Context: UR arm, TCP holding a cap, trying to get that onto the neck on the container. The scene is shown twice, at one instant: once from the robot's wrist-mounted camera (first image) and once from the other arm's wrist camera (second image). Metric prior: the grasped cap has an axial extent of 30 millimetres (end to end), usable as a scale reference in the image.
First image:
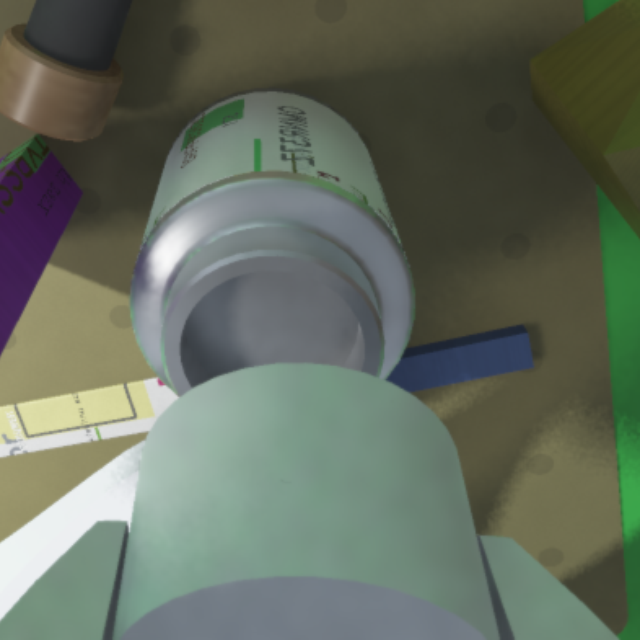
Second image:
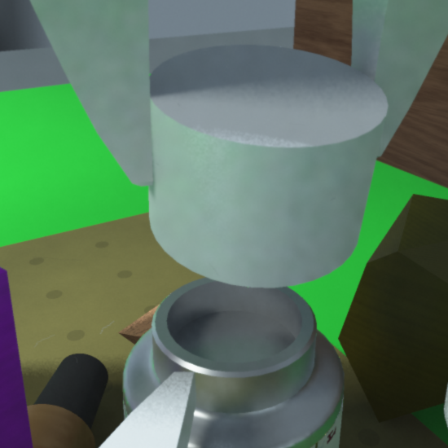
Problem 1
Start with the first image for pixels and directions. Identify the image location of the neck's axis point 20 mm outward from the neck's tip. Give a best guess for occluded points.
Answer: (273,425)
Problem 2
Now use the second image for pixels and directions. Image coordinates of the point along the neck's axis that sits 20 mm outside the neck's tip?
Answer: (235,241)
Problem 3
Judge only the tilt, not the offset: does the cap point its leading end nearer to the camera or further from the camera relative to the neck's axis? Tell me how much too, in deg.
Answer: further, 10.6°
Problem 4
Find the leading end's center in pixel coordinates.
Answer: (255,214)
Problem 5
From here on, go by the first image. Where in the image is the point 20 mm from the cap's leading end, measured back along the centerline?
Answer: (301,609)
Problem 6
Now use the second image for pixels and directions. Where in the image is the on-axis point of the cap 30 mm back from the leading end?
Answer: (267,87)
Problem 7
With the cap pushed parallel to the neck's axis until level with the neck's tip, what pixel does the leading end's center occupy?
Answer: (252,321)
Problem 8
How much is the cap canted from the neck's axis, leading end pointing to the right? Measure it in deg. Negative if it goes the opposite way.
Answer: -3.3
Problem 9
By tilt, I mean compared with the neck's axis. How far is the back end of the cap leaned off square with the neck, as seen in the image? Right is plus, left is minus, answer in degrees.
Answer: 3.3°
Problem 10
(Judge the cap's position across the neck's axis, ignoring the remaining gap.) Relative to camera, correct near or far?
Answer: Far
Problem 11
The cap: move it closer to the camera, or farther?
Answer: Farther
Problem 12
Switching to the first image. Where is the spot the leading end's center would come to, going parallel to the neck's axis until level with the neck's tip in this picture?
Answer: (290,367)
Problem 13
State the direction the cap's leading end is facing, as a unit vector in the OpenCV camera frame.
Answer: [0.07, -0.55, 0.83]
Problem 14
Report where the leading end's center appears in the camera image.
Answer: (297,476)
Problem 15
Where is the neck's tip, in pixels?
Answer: (271,353)
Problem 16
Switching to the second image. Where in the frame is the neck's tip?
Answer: (234,316)
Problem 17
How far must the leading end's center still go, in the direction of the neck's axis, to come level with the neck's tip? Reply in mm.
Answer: 28 mm
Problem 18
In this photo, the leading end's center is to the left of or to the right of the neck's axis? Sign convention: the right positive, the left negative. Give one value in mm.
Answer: 4
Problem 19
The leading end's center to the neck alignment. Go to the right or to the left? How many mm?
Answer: left, 4 mm
